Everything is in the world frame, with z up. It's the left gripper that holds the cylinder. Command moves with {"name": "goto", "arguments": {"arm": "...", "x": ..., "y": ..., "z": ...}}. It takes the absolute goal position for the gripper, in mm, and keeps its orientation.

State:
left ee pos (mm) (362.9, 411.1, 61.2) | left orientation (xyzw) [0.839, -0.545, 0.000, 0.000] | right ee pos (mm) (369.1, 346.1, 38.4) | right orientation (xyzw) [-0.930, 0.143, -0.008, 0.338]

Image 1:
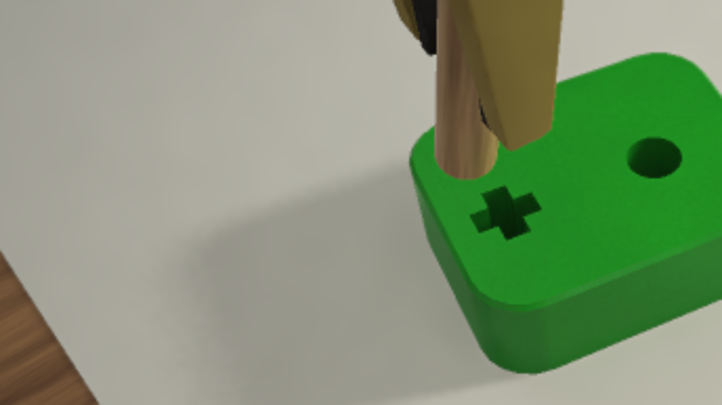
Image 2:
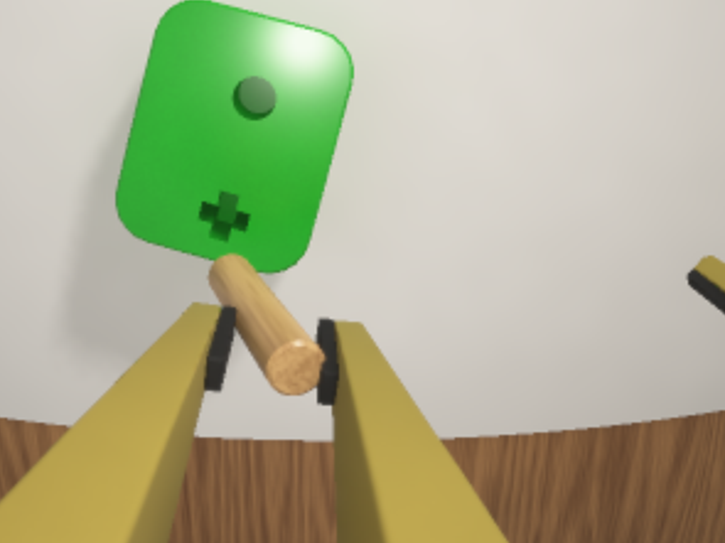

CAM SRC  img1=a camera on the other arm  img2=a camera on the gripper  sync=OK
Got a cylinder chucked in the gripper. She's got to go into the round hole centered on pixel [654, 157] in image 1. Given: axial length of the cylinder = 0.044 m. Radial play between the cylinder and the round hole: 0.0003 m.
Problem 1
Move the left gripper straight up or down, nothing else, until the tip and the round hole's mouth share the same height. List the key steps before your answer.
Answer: Now at (362.9, 411.1, 61.2)
Move by (0.0, 0.0, -20.7)
x: 362.9 + 0.0 = 362.9
y: 411.1 + 0.0 = 411.1
z: 61.2 - 20.7 = 40.5
Answer: {"name": "goto", "arguments": {"arm": "left", "x": 362.9, "y": 411.1, "z": 40.5}}

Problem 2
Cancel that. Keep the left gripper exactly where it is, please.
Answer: {"name": "goto", "arguments": {"arm": "left", "x": 362.9, "y": 411.1, "z": 61.2}}

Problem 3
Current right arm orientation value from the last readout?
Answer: [-0.930, 0.143, -0.008, 0.338]
